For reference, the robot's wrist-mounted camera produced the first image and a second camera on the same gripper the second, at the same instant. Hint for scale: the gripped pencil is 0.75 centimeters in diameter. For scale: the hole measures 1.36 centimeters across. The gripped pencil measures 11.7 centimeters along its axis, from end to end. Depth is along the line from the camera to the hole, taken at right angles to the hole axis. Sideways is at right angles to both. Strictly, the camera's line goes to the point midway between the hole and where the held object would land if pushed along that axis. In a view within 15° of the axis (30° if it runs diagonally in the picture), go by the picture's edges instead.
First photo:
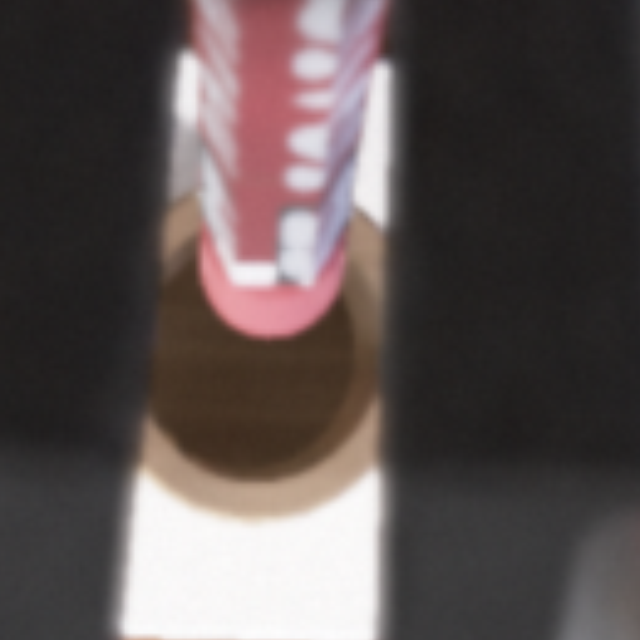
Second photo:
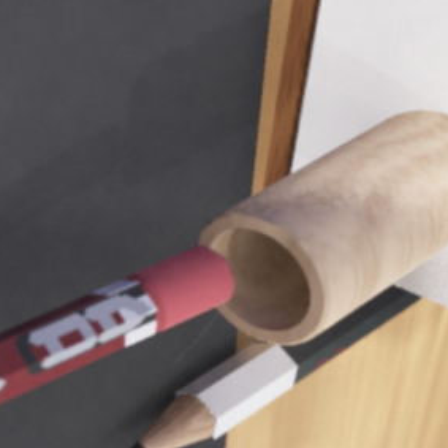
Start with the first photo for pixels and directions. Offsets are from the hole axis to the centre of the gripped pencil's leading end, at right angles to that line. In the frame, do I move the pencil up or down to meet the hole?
down
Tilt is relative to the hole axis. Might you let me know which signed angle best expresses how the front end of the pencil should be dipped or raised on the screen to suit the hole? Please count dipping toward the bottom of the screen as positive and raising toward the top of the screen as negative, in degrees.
-9.0°
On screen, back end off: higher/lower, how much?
Higher, 9.0°
